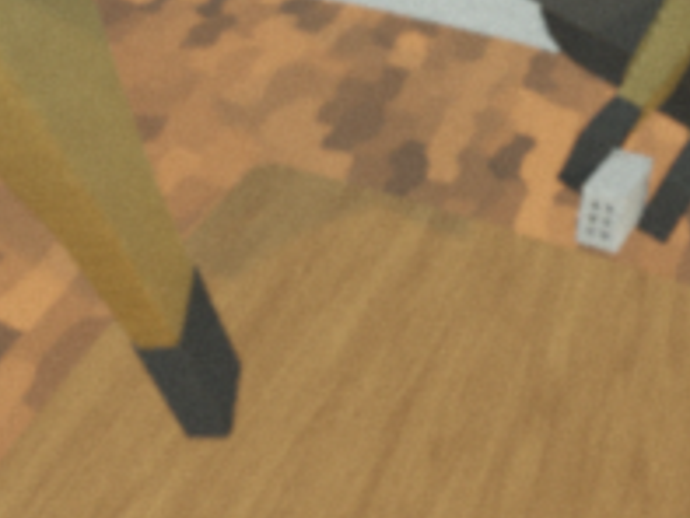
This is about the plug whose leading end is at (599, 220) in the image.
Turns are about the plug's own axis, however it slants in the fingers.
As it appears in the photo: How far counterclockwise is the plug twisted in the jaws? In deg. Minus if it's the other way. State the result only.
18

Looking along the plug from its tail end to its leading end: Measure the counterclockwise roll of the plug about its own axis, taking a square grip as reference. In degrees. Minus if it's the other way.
-18

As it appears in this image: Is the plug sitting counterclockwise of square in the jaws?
yes

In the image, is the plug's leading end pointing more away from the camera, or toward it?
toward

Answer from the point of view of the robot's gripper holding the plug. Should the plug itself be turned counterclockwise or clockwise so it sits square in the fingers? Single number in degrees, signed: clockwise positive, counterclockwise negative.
-18
